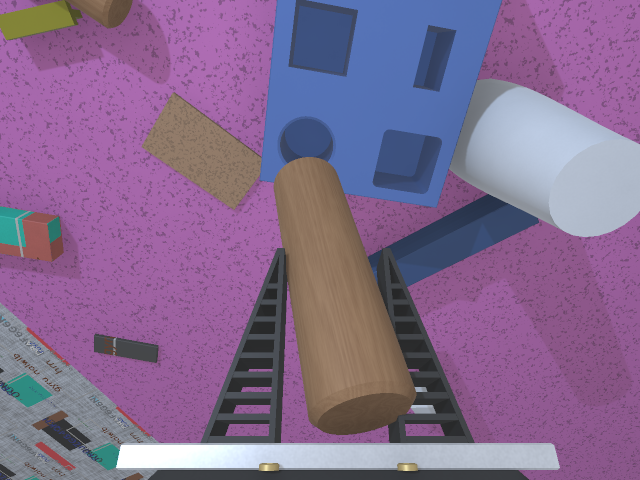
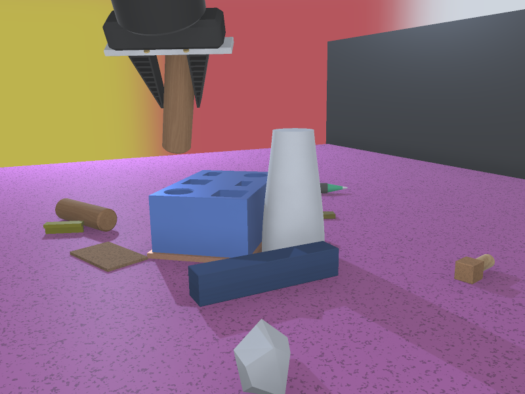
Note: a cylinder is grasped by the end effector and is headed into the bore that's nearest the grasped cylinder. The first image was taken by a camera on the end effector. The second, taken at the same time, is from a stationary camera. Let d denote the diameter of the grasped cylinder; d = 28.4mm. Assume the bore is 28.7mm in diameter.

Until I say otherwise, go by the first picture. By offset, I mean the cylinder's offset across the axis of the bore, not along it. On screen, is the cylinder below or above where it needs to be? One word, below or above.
below
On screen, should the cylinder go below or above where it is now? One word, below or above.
above
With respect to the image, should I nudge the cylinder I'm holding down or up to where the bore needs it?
up
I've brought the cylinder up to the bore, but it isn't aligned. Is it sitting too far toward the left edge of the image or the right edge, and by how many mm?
The right edge, 1.0 mm
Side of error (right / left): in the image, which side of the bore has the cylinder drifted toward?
Right
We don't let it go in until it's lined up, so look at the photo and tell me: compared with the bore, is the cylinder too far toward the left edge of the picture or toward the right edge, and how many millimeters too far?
Toward the right edge, 1.0 mm
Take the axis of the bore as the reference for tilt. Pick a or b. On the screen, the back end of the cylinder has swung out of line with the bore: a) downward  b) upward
a
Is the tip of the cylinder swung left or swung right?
It's swung left.
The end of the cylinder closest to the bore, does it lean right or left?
It leans left.
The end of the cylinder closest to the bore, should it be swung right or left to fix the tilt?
It should be swung right.
